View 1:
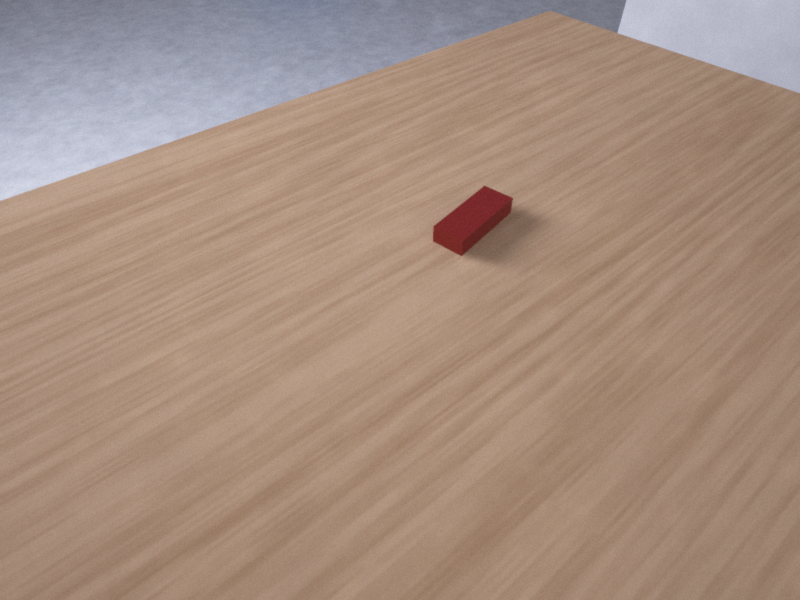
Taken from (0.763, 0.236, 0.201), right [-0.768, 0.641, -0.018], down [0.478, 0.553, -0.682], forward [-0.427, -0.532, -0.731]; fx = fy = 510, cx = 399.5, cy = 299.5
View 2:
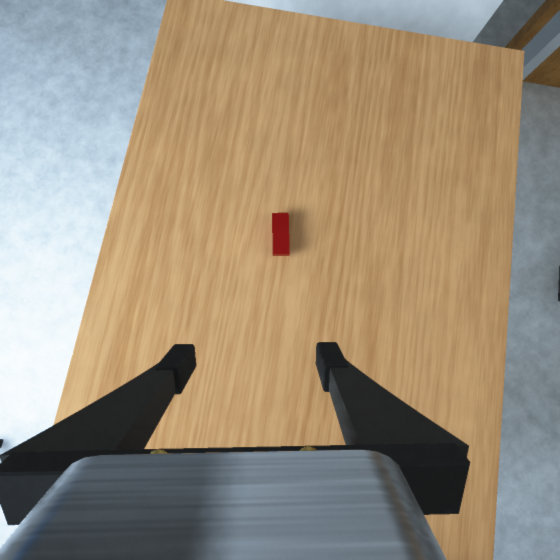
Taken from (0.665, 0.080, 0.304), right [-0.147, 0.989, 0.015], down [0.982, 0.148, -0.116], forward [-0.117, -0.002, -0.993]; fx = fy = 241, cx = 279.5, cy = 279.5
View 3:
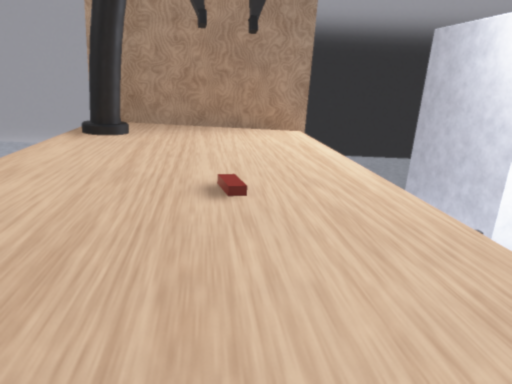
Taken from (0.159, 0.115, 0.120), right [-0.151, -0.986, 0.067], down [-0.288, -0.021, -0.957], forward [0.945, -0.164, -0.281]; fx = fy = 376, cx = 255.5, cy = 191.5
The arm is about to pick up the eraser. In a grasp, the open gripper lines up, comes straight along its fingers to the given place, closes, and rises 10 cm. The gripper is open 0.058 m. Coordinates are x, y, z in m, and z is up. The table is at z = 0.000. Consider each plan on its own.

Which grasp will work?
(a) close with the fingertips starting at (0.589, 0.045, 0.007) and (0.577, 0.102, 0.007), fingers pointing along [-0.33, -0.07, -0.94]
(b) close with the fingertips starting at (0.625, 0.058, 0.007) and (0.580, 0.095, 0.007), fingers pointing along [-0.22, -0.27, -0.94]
(a)

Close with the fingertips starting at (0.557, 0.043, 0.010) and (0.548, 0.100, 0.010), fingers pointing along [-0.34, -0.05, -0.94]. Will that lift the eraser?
Yes.

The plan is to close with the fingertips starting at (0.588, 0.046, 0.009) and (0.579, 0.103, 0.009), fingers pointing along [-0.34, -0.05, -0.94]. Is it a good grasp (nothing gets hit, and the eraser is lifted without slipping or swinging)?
Yes.

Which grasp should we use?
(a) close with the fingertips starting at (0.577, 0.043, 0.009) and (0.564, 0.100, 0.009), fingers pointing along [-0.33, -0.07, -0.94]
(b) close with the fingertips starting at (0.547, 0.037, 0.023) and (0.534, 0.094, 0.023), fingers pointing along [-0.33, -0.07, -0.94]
(a)

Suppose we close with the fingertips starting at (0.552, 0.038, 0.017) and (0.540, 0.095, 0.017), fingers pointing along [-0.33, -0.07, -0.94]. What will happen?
The fingers miss it, and close on air.

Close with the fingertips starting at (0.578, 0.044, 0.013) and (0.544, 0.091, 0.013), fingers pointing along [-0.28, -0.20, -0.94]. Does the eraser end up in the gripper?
No.

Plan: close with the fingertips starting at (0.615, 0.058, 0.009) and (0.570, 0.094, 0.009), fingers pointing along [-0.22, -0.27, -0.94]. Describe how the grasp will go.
It slips out as the fingers close.

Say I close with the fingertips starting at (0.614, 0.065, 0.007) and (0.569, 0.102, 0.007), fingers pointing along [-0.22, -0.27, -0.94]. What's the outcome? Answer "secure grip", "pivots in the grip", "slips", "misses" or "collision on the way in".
slips
